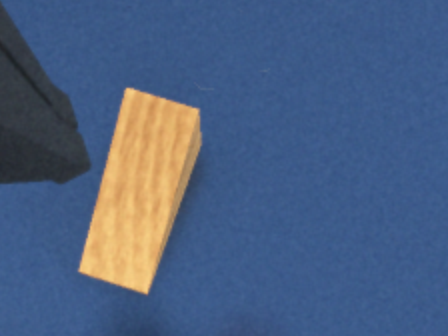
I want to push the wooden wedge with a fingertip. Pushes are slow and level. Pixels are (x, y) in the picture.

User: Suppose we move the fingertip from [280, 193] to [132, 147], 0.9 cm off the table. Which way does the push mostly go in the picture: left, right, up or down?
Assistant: left

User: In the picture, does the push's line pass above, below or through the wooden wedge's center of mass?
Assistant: Above it

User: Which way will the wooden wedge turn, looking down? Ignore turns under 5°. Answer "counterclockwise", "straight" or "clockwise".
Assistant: counterclockwise
